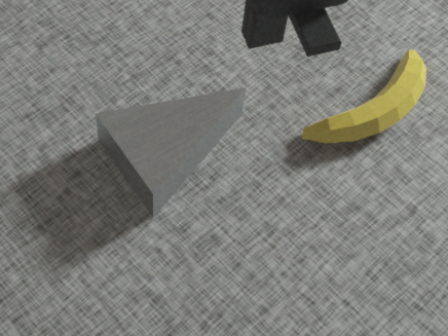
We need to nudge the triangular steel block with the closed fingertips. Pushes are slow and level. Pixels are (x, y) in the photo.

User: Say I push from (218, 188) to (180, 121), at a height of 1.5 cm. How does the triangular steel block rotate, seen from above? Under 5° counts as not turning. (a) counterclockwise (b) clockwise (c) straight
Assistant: a

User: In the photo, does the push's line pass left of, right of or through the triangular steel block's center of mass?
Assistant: Right of it

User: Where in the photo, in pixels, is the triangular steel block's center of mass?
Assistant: (165, 143)

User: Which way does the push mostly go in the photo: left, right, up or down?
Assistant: up
